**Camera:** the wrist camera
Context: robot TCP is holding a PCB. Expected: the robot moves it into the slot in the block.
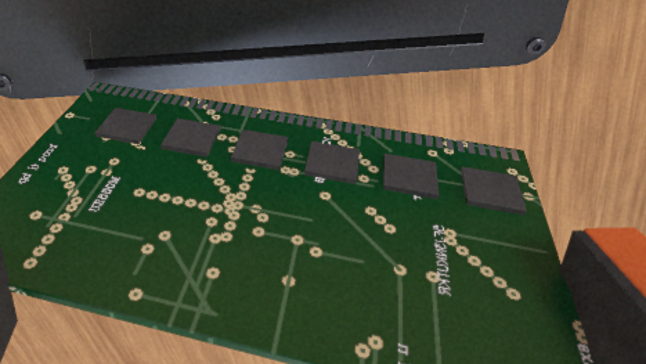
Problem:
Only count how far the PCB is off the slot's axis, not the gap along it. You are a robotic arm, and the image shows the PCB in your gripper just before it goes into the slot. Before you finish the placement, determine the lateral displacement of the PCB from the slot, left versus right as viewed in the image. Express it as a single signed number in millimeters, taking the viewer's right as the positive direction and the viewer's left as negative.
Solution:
-2.3 mm
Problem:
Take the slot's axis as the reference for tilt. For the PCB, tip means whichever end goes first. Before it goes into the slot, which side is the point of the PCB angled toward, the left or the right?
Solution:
It's angled toward the right.
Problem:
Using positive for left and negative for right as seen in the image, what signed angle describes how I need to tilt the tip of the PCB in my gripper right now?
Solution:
17°
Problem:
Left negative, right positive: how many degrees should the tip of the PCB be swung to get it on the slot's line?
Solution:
-17°
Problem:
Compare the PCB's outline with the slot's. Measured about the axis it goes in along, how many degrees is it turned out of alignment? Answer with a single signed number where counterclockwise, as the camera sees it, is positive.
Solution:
-4 degrees
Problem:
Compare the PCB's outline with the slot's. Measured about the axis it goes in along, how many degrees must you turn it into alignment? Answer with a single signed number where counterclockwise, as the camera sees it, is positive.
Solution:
+4 degrees
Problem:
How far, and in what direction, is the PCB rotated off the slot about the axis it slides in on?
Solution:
4 degrees clockwise
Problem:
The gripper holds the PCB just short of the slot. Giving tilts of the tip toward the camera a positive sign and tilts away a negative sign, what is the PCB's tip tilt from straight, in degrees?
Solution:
-5°
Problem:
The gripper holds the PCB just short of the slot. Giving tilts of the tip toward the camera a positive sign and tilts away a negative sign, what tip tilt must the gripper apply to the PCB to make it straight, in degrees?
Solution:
+5°
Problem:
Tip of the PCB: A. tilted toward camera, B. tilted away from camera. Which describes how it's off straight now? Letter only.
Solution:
B
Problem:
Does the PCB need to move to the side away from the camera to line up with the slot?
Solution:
No
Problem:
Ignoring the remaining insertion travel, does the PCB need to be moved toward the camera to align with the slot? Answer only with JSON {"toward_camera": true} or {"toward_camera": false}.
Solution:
{"toward_camera": true}
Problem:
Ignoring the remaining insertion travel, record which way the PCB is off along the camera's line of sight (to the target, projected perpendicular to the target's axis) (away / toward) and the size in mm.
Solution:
Away, 7.0 mm
